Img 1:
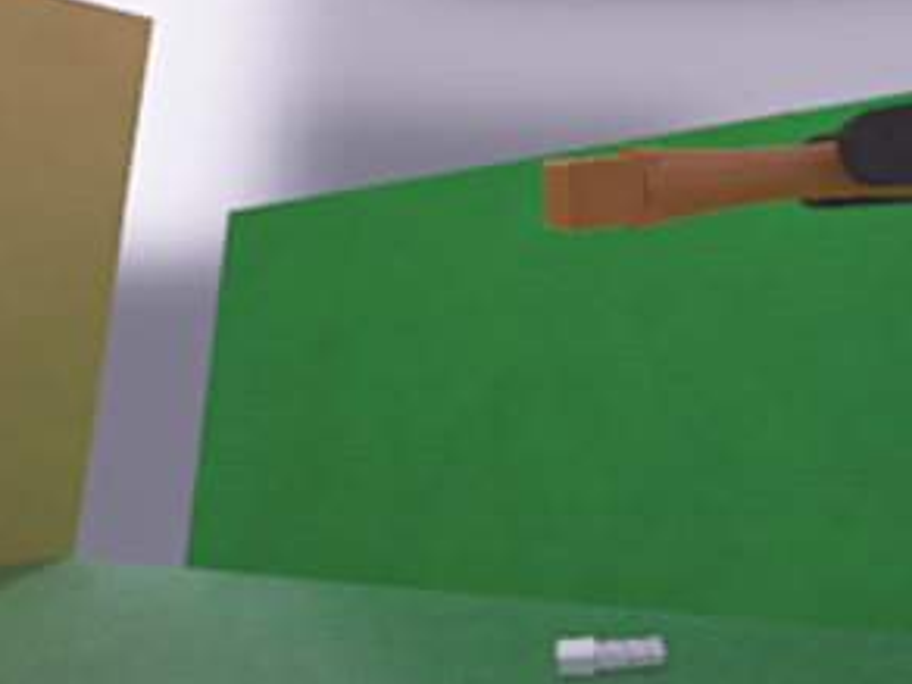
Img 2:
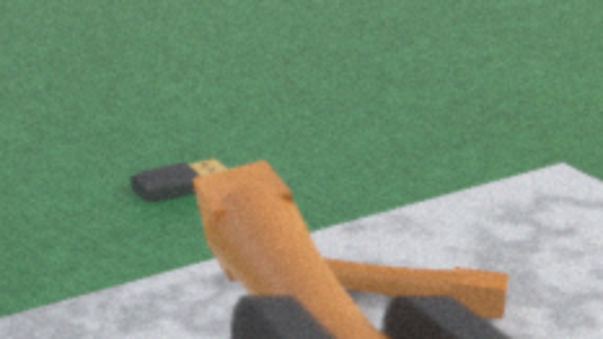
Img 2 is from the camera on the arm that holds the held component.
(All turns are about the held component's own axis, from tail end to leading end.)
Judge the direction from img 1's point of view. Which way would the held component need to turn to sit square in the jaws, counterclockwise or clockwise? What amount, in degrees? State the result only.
counterclockwise, 16°

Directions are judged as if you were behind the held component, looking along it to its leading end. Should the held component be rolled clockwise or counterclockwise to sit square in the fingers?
clockwise

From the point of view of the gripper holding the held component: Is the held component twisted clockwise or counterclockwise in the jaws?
counterclockwise

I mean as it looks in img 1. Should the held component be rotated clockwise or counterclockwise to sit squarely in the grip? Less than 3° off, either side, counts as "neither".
counterclockwise
